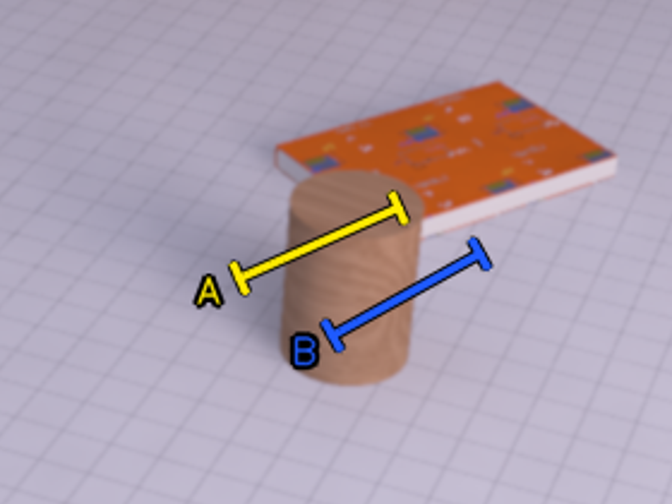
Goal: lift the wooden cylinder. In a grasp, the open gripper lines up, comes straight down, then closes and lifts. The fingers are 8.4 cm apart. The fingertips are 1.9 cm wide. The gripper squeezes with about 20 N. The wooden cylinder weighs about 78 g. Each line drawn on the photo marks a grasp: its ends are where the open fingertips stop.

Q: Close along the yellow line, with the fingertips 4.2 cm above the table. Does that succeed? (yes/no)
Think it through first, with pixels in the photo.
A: Open fingertips: (239, 278) and (398, 207)
Way in: clear.
The fingers overlap it by 2.4 cm from their tips.
Width at the pads: 4.8 cm
Once gripped, the pads press on it about 15° from head-on.
Weight: about 78 g
Center of mass: (350, 277), 1.6 cm horizontally from the middle of where it's gripped
The pads can hold that.
Answer: yes
